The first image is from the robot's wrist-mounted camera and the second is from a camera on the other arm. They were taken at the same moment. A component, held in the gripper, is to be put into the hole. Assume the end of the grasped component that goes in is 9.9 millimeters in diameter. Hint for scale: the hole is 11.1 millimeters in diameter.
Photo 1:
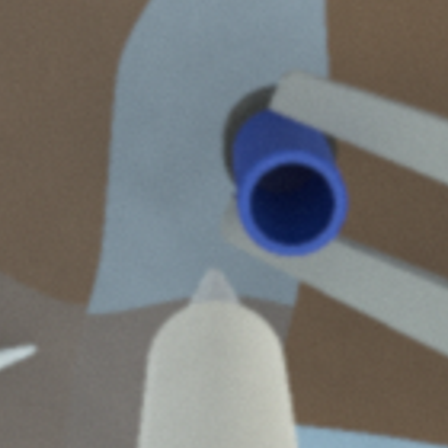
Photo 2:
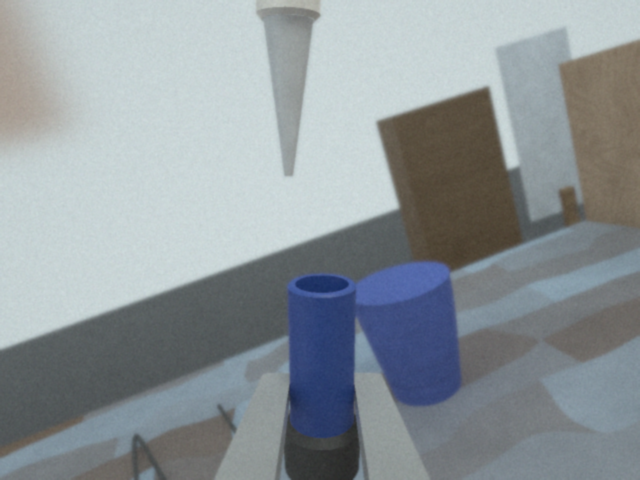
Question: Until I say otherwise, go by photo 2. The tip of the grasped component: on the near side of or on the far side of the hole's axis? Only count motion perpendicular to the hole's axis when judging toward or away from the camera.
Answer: Far side
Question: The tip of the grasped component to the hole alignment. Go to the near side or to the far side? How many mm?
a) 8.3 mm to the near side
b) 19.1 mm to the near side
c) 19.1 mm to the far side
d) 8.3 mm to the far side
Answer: a
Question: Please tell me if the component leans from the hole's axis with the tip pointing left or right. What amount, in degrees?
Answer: Left, 1°
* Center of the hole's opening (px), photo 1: [292, 204]
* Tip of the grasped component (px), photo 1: [214, 277]
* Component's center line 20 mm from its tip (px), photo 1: [215, 330]
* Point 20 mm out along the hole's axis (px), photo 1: [302, 245]
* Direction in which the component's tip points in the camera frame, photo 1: [0.00, -0.14, 0.99]
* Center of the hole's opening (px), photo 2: [321, 283]
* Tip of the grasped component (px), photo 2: [288, 176]
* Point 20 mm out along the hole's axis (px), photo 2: [321, 186]
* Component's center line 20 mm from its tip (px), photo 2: [288, 75]
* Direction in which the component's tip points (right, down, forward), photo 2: [-0.01, 0.97, 0.24]
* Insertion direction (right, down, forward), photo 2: [0.00, 0.97, 0.25]
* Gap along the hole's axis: 21.1 mm
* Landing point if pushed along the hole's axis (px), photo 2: [290, 271]
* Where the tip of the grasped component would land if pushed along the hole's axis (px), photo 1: [213, 230]
